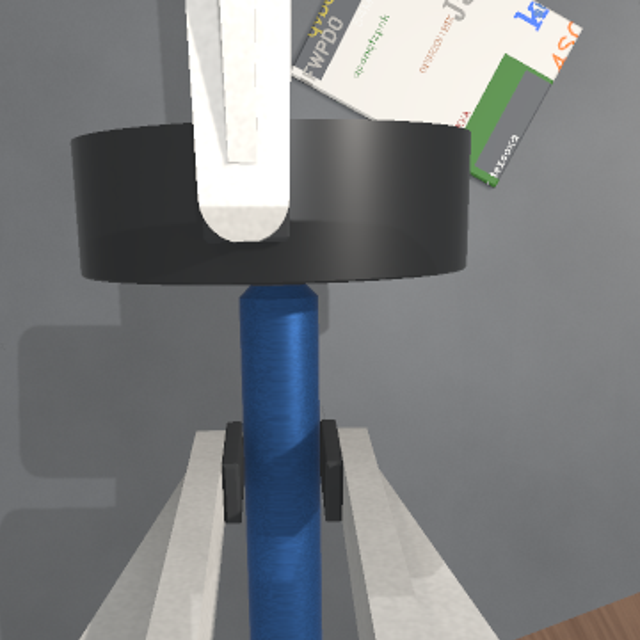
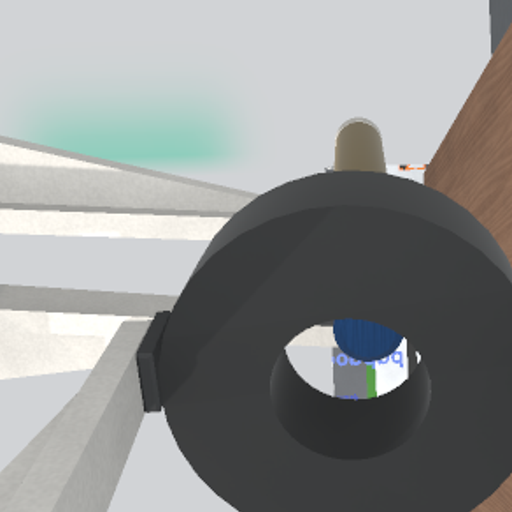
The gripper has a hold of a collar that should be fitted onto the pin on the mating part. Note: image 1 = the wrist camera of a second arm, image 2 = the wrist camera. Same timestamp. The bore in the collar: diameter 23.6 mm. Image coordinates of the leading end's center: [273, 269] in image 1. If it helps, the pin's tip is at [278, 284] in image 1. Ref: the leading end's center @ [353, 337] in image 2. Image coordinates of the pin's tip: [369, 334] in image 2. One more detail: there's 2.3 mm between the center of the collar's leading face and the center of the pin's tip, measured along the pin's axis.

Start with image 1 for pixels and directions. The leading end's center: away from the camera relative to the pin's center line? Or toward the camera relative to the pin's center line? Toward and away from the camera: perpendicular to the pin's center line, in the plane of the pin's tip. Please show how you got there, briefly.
Image 1: leading end at [273, 269], pin at [278, 284]
Image 2: leading end at [353, 337], pin at [369, 334]
Let g be the gap along the axis, d the offset away from image 1's camera, and s the offset to the right in image 1
s ≈ -0.6 mm
In image 1 it looks 2.2 mm out along the axis: 1.0 g + 0.04 d = 2.2
In image 2 it looks -2.5 mm across the axis (right is positive): 1.0 d - 0.03 s = -2.5
Solving: g = 2.3 mm, d = -2.5 mm
=> toward
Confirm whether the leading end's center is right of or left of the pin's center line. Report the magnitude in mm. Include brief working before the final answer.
Leading end at [273, 269], pin at [278, 284]
Gap along the axis ≈ 2.3 mm
Pushed straight on, it lands at [274, 285]
Its miss has a component of 4.3 px left
Scale that way ≈ 6.6 px/mm
Offset = 4.3 / 6.6 = 0.7 mm
=> left, 0.7 mm
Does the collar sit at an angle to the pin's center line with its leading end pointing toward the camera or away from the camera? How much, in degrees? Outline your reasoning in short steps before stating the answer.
If it were straight, the collar would be seen about 89° from end-on
It's seen about 86° from end-on
Its tail end leans 89 - 86 = 3° toward the camera, so its leading end points away from the camera
=> away, 3 degrees
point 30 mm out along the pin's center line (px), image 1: [273, 75]
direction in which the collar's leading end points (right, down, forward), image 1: [0.02, 0.97, 0.25]
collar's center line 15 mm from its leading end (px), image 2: [350, 381]
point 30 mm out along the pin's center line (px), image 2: [374, 430]
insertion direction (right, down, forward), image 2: [0.00, -0.43, 0.90]
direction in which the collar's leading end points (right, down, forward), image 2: [0.04, -0.43, 0.90]
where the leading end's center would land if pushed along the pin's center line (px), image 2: [353, 331]
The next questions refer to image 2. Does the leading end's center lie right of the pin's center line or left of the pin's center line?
left
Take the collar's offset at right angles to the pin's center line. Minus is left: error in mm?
-2.6 mm
